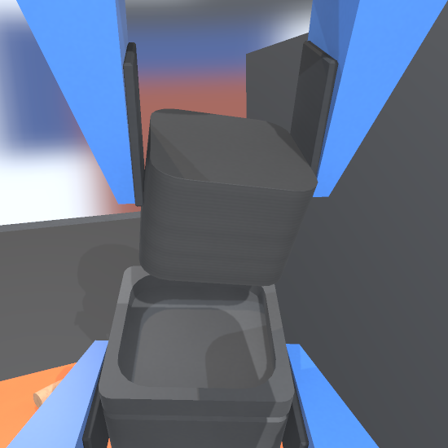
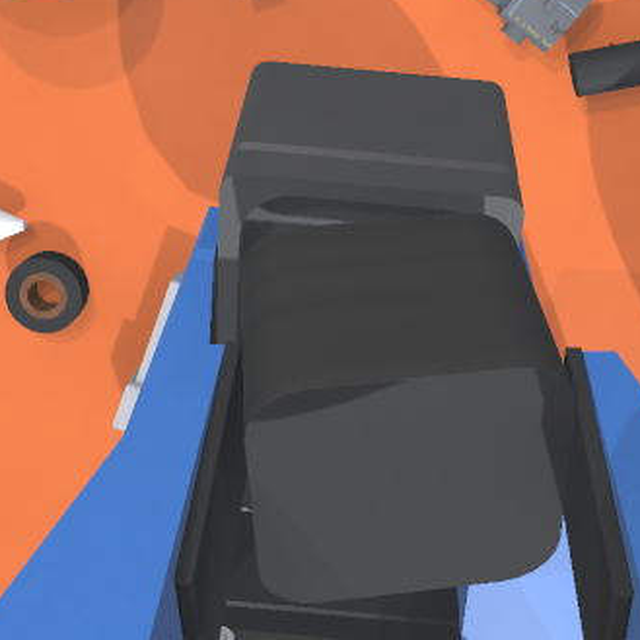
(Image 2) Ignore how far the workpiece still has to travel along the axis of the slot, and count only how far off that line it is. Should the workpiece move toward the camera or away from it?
away

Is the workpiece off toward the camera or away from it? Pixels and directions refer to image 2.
toward

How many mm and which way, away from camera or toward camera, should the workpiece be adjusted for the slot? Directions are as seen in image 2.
11.2 mm away from the camera.

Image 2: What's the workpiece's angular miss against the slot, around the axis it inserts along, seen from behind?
6 degrees counterclockwise

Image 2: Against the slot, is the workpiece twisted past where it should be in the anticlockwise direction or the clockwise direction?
anticlockwise

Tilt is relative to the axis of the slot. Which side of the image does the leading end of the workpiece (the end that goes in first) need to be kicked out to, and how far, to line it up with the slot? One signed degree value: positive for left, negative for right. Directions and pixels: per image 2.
-9°

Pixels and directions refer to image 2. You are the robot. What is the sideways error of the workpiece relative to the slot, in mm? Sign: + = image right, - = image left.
+2.5 mm

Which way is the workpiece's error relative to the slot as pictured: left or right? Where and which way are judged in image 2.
Right

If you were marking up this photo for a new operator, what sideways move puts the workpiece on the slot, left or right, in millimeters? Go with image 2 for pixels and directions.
Left, 2.5 mm
